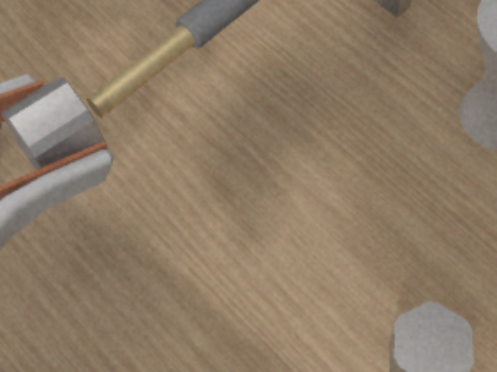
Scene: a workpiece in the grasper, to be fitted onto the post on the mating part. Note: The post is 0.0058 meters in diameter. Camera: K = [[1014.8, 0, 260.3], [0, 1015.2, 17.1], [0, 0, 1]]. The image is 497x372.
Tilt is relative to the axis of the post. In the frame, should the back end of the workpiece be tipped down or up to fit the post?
down
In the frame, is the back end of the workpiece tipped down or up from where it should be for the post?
up
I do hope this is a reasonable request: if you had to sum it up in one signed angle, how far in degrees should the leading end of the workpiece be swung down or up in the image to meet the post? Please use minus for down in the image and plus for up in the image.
+6°
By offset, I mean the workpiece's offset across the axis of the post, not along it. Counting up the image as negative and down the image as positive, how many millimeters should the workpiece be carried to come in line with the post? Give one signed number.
+0.7 mm
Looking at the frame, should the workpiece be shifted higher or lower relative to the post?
Lower
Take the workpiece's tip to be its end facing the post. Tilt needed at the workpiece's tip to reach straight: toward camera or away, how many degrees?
Away, 5°
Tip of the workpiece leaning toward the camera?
Yes
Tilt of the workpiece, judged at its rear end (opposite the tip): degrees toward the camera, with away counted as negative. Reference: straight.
-5°
